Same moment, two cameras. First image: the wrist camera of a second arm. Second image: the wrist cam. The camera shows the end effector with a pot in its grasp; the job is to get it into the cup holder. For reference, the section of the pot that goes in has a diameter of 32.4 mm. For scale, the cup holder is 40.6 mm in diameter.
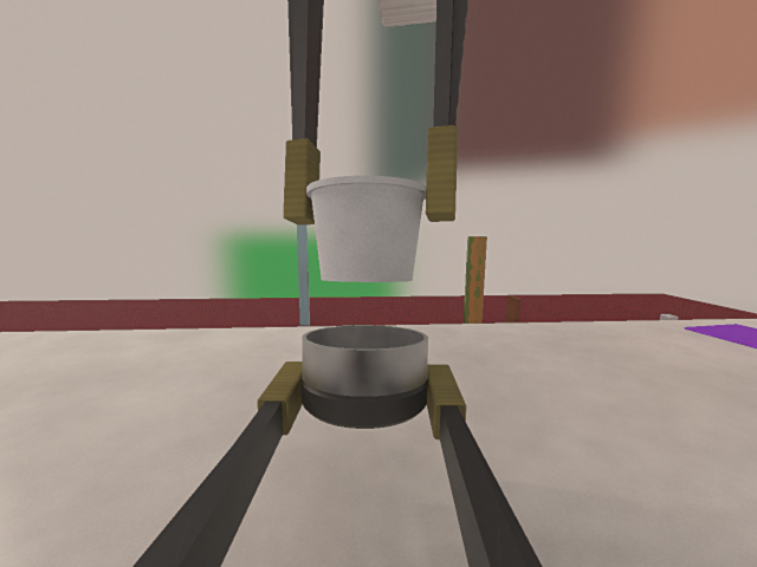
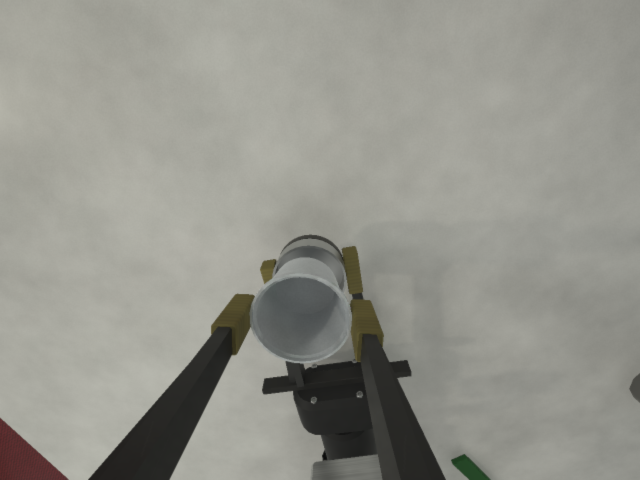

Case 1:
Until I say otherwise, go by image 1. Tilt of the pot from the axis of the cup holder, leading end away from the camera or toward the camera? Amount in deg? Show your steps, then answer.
Leading end at [367, 280]
30 mm back along its center line: [367, 195]
If it were straight, that would be at [367, 195]
The difference has a component of 0.0 px toward the camera
At about 0.57 px/mm, that's 0.0 / 0.57 = 0.0 mm
Its tail end leans asin(0.0 / 30) = 0° that way
So: 0°
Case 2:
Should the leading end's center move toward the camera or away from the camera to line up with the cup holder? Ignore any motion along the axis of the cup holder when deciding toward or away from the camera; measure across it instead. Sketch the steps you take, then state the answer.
Image 1: leading end at [367, 280], cup holder at [365, 335]
Image 2: leading end at [305, 286], cup holder at [309, 280]
Let g be the gap along the axis, d the offset away from image 1's camera, and s the offset to the right in image 1
s ≈ 0.4 mm
In image 1 it looks 19.7 mm out along the axis: 0.98 g + 0.19 d = 19.7
In image 2 it looks 3.3 mm out along the axis: 0.42 g - 0.85 d - 0.32 s = 3.3
Solving: g = 19.1 mm, d = 5.4 mm
So: toward
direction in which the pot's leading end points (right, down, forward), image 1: [-0.01, 1.00, 0.07]
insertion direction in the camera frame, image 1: [-0.01, 1.00, 0.07]
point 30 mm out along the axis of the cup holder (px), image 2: [305, 307]
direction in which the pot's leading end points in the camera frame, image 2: [0.03, -0.31, 0.95]
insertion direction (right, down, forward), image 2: [0.03, -0.31, 0.95]
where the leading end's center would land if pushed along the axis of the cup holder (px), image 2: [307, 272]
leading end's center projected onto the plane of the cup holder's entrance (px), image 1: [366, 332]
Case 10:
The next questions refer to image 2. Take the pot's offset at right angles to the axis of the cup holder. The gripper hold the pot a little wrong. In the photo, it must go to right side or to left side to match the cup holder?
Right side
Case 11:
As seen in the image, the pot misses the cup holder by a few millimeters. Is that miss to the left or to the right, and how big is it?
To the left, 1.6 mm
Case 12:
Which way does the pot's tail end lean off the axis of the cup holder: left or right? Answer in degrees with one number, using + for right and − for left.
0
